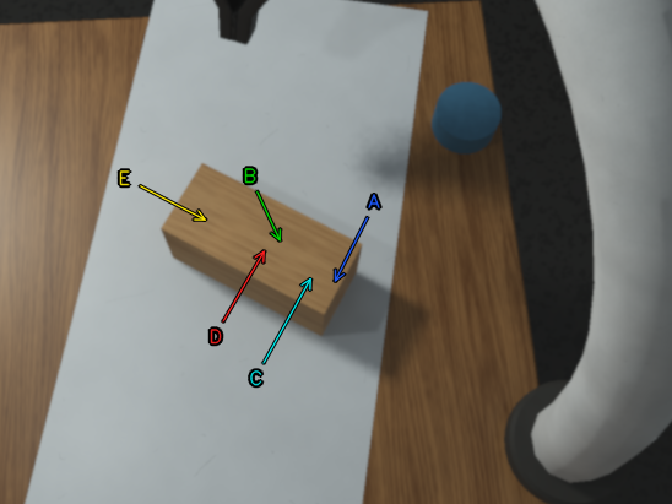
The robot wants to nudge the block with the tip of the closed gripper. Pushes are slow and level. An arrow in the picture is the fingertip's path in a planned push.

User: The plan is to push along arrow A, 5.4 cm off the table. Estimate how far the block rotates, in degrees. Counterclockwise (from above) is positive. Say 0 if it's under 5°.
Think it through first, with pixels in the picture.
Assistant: The push goes from (367, 217) to (335, 280).
In the picture, it goes mostly down.
The center of mass is at (263, 251). Projected to the push's height, it's at (262, 243).
The push's line passes right of the center of mass.
Pushing down, right of the center of mass, turns it clockwise.
Answer: -24
